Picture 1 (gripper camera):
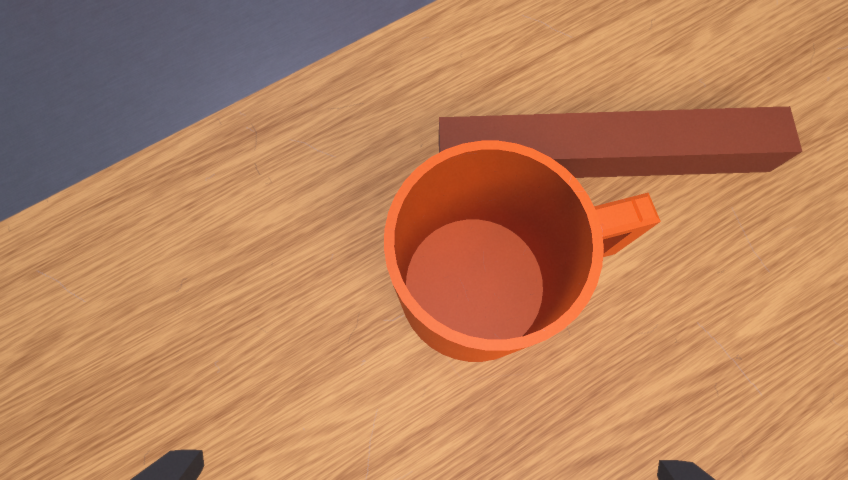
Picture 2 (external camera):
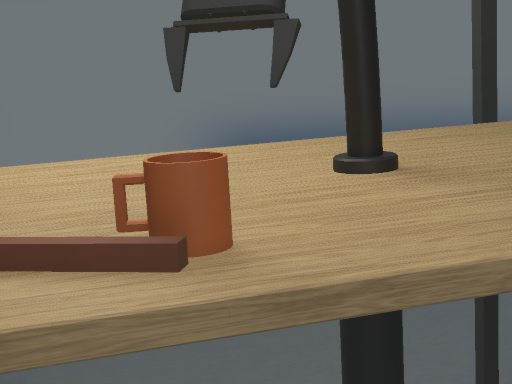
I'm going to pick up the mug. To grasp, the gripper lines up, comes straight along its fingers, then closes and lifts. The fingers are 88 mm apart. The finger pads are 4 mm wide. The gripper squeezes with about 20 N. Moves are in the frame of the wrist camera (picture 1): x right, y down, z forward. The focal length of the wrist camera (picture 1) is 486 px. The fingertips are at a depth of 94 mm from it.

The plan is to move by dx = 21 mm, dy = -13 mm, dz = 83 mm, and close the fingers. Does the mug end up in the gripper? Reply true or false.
false

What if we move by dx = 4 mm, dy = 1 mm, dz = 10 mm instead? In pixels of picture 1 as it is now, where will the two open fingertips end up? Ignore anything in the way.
(242, 443) and (653, 452)
